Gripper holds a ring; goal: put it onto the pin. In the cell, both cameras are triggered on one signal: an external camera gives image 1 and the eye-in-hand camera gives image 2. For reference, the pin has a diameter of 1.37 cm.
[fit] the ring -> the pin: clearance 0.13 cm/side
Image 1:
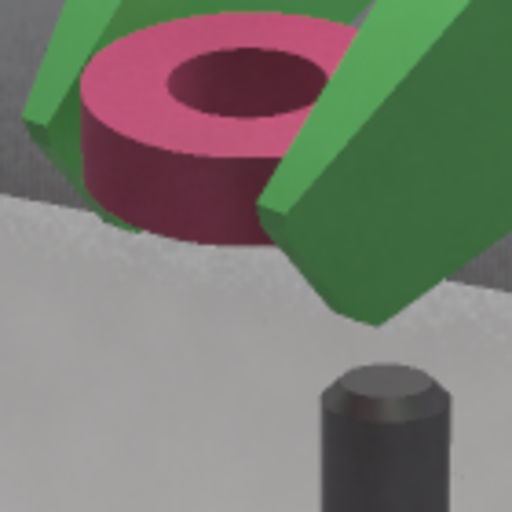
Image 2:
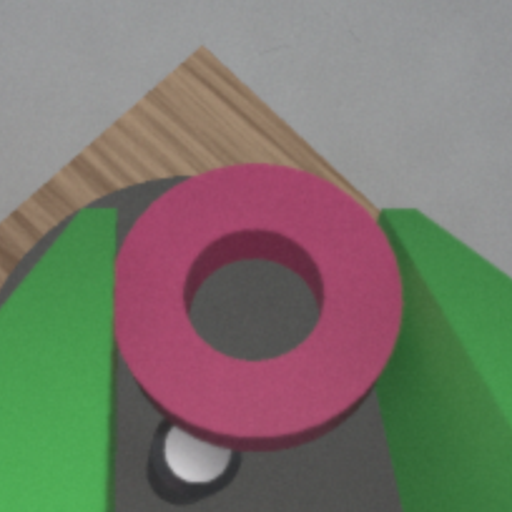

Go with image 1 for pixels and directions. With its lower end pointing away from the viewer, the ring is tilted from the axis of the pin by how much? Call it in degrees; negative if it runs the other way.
8.8
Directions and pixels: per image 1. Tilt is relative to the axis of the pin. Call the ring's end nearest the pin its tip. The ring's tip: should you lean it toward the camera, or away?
toward
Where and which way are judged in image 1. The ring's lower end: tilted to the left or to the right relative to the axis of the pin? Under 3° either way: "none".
none
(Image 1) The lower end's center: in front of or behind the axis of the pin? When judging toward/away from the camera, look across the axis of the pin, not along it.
in front
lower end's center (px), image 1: (247, 170)
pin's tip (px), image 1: (386, 380)
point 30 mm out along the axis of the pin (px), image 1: (389, 107)
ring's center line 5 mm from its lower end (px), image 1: (247, 126)
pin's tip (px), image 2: (197, 448)
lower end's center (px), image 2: (253, 319)
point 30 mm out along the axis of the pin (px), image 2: (214, 427)
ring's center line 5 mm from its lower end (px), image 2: (253, 306)
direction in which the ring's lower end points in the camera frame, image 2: [0.12, 0.34, 0.93]
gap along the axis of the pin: 25 mm
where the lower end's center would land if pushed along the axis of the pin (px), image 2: (233, 354)
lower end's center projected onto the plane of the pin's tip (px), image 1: (248, 397)
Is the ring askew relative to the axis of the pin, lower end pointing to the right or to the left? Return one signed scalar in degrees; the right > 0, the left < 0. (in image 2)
7.0
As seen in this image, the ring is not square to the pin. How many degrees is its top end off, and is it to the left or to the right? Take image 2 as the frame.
7.0 degrees, to the left
